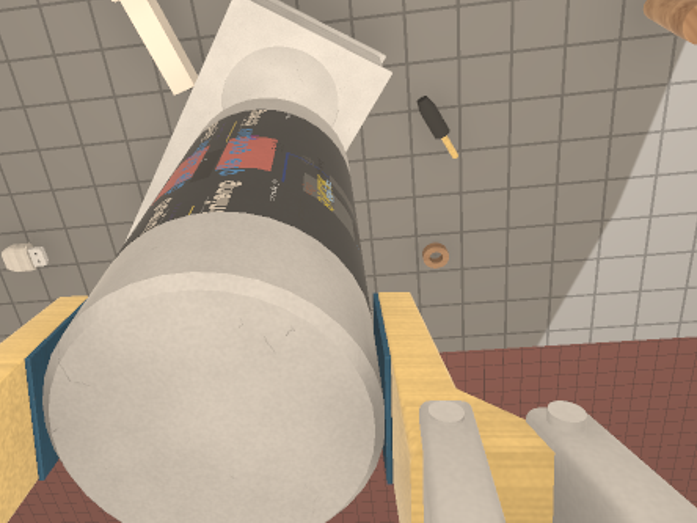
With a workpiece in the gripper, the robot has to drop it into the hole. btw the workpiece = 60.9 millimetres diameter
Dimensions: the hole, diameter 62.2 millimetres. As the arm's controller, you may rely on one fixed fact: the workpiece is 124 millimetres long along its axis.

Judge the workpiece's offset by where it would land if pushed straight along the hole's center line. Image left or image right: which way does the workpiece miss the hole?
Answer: Image right
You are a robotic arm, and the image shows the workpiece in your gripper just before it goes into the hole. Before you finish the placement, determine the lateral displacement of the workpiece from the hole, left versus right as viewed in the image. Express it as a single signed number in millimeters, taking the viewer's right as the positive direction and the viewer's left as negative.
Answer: +2 mm
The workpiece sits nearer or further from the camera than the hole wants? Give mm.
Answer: Nearer, 4 mm.
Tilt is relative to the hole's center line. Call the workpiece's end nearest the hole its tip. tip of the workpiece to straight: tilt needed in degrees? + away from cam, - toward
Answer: -5.6°
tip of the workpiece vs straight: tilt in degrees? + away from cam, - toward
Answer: +5.6°
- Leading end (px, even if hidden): (269, 174)
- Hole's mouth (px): (280, 104)
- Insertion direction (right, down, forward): [0.05, -0.40, 0.91]
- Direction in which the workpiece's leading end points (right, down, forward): [0.04, -0.31, 0.95]
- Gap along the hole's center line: 90 mm
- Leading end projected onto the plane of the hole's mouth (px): (284, 97)
